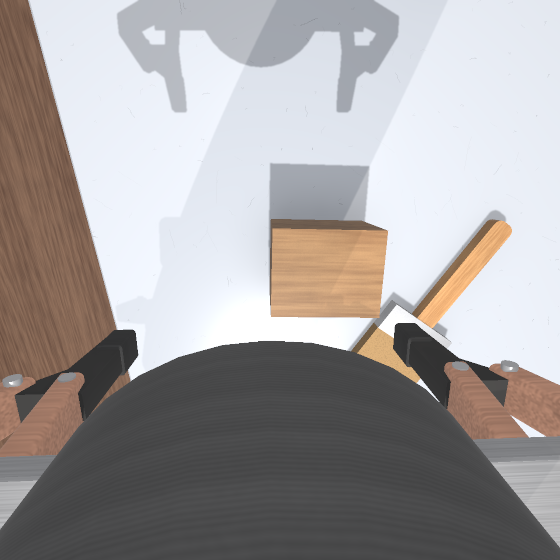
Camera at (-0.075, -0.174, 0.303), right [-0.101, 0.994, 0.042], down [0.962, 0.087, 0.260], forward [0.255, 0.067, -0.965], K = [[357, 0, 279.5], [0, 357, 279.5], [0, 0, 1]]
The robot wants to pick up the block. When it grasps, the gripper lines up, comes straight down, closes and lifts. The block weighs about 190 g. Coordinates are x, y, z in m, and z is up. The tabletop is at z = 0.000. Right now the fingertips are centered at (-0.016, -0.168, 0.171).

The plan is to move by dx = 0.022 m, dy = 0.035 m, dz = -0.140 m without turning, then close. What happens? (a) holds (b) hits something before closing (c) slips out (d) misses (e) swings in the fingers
a
